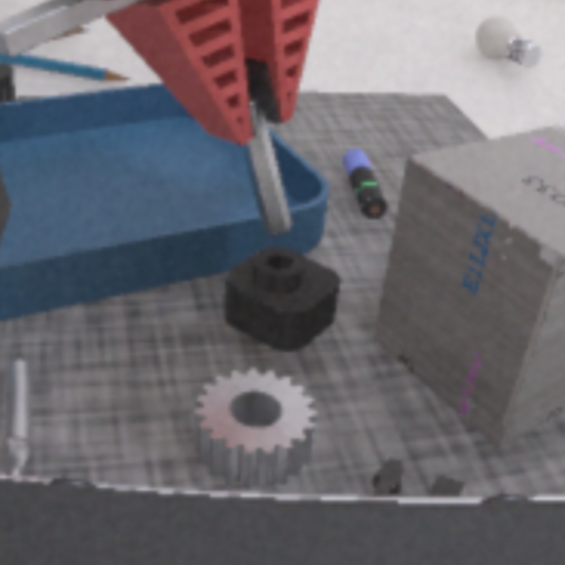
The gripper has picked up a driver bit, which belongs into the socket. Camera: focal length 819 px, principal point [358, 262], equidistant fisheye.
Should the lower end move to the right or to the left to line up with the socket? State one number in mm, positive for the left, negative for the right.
-1.4
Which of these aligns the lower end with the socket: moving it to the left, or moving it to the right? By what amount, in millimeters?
right, 1.4 mm
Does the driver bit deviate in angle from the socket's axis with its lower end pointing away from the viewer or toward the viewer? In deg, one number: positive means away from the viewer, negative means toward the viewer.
1
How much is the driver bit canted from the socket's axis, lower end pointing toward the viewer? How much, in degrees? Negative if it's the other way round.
-1
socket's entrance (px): [279, 261]
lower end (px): [278, 229]
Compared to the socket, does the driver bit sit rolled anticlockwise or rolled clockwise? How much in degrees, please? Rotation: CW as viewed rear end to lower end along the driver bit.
Unclear from this view: probably between 33 degrees clockwise and 15 degrees anticlockwise. A closer look or another angle would help.
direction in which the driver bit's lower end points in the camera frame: [0.17, 0.82, 0.55]
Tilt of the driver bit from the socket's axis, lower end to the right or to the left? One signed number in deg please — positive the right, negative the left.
18
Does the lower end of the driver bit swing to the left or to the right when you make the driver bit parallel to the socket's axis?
left
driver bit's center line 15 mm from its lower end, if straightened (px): [282, 184]
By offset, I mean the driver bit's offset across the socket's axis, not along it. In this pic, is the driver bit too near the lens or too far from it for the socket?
Too near
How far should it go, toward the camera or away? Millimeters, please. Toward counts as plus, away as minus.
-3.3 mm
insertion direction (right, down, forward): [-0.14, 0.83, 0.53]
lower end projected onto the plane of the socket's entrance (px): [274, 267]
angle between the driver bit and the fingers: 0 degrees
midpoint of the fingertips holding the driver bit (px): [250, 125]
